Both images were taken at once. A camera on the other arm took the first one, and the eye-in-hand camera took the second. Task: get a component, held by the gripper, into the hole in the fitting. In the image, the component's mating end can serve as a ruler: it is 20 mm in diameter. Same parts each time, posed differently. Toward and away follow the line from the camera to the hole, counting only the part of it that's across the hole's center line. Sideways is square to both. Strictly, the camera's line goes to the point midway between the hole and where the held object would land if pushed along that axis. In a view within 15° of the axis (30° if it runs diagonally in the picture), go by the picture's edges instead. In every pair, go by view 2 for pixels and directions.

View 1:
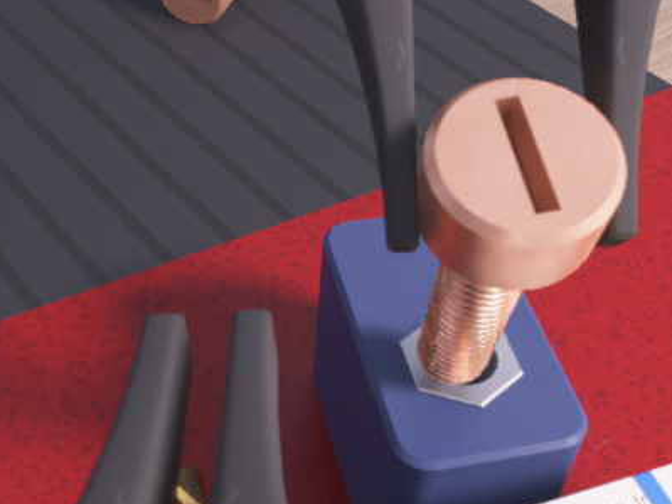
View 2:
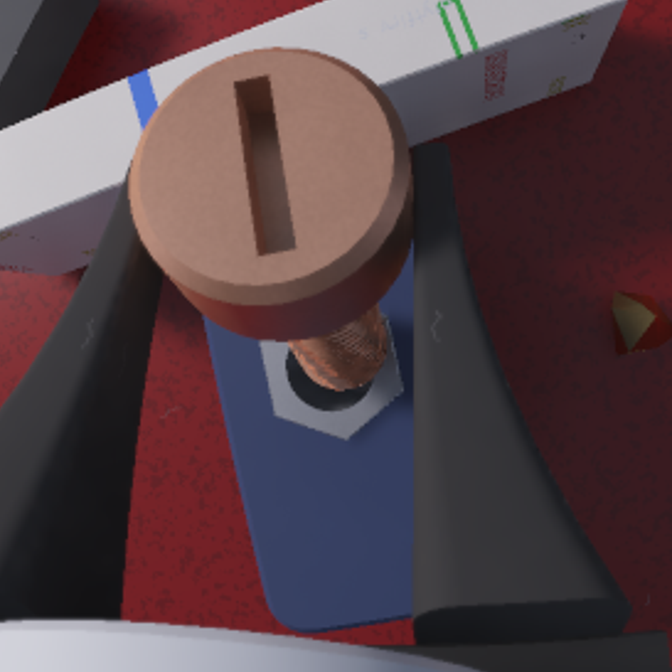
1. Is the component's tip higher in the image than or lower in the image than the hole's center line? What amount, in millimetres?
higher, 5 mm
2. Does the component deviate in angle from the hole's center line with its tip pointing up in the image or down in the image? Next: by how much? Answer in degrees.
down, 17 deg
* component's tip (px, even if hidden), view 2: x=343, y=348
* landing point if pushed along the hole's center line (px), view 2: x=348, y=346
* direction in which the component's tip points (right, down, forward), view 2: [0.08, 0.43, 0.90]

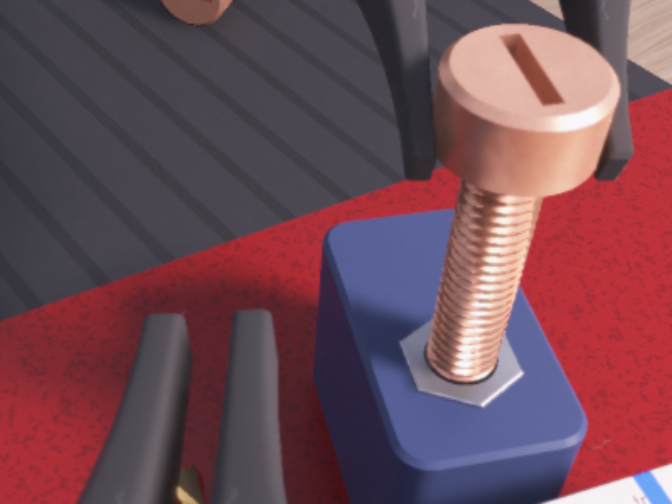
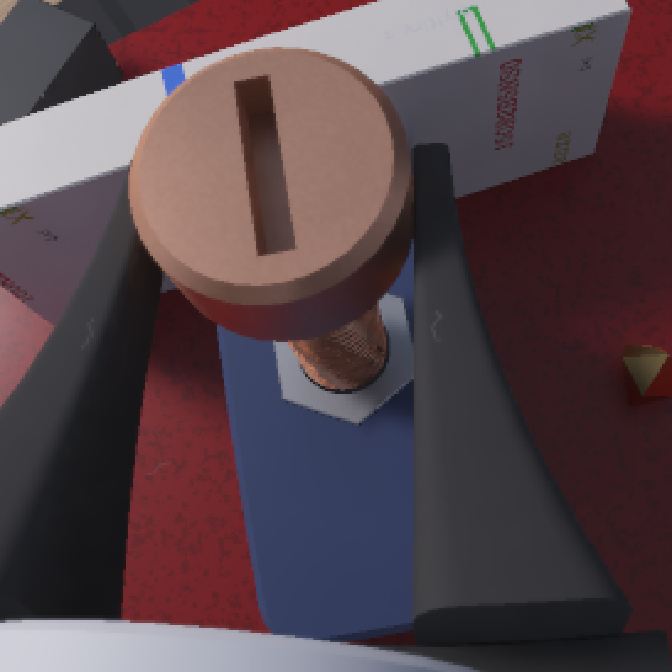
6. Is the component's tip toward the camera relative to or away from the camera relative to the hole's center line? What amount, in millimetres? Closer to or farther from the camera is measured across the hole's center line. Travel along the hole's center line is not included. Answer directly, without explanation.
0 mm
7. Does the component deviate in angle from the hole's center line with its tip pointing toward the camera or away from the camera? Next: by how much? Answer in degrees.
0 deg
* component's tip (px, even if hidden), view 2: x=343, y=348
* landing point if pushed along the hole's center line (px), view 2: x=343, y=348
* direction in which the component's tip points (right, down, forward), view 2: [0.08, 0.43, 0.90]
